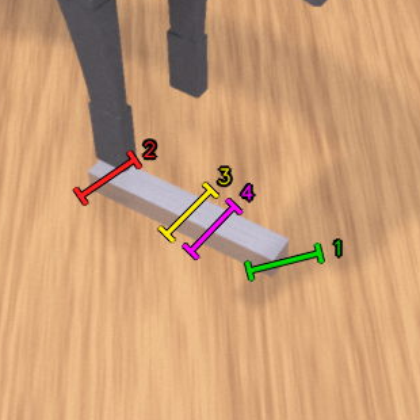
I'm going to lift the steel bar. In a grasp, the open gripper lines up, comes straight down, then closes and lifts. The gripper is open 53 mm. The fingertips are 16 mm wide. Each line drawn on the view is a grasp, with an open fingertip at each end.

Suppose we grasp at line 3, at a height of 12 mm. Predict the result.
It's held firmly, and lifts cleanly.
